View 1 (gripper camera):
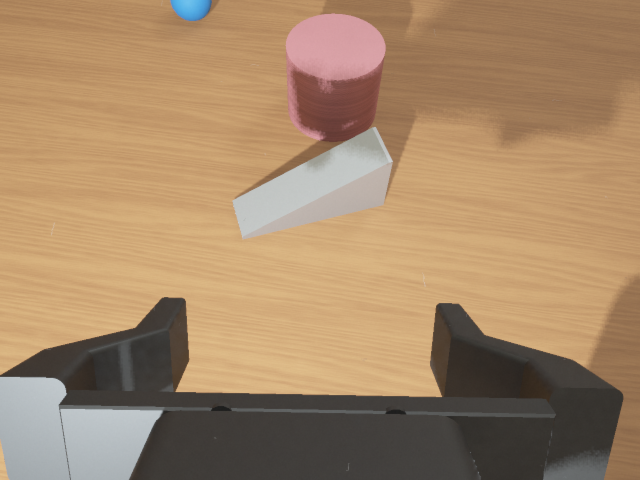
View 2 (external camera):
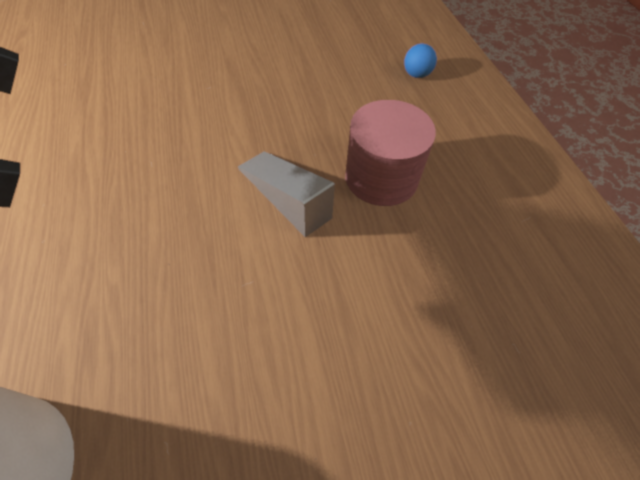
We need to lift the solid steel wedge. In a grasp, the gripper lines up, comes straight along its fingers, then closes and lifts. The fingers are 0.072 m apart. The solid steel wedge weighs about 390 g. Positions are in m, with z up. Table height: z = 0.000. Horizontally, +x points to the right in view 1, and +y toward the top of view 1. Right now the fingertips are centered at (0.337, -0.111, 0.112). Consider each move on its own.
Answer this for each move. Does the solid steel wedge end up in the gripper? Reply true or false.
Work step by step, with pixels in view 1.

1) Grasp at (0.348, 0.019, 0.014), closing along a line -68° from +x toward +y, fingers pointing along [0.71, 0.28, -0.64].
Open fingertips: (308, 140) and (355, 233)
Their height above the table: 0.014 m
Way in: clear.
The fingers overlap it by 0.019 m from their tips.
Width at the pads: 0.027 m
Once gripped, the pads press on it head-on.
Weight: about 390 g
Center of mass: (328, 185)
The pads can hold that.
Answer: true

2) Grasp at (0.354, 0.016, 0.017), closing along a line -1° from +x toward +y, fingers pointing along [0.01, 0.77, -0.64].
Open fingertips: (279, 183) and (405, 186)
Their height above the table: 0.017 m
Way in: a finger hits the solid steel wedge at (277, 203).
Answer: false
